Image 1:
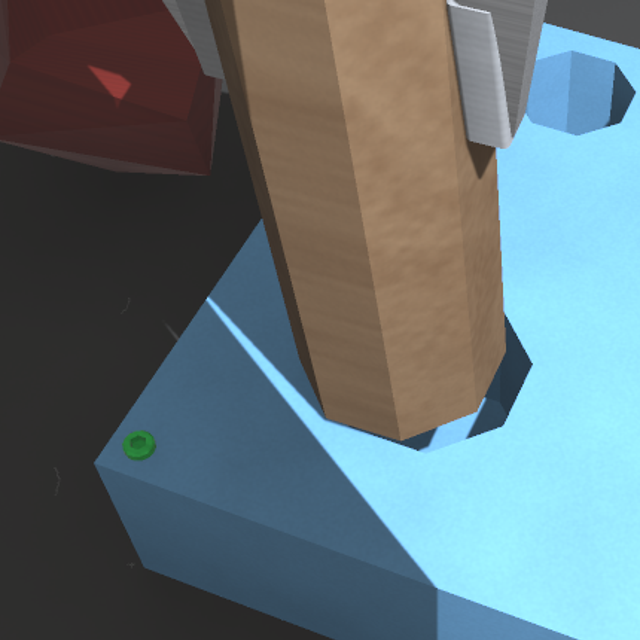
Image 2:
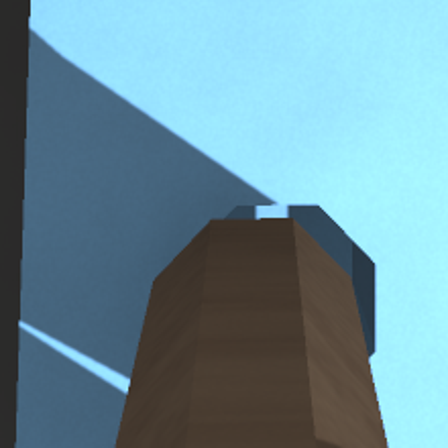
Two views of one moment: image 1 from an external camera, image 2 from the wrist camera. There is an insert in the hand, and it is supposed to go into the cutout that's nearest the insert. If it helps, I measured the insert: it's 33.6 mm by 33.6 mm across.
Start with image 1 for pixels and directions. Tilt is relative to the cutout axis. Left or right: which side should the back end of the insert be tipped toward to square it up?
Right

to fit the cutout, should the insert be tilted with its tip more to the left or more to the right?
left

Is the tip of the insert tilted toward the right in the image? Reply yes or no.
yes

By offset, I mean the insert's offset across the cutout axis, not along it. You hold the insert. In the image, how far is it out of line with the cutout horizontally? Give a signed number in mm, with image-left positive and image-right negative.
+4.2 mm

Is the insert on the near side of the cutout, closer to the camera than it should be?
No

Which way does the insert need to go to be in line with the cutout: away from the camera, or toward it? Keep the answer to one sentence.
It needs to go toward the camera.

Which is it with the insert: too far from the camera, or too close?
Too far from the camera, 1.0 mm.
